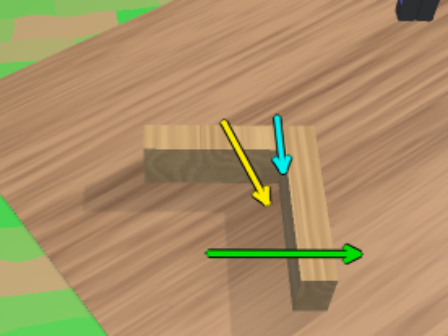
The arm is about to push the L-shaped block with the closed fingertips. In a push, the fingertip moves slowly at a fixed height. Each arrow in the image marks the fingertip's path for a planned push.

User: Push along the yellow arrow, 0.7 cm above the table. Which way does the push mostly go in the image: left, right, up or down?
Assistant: down

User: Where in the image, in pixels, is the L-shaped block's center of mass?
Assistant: (263, 187)

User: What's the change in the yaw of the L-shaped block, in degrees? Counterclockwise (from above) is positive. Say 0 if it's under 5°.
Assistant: 0
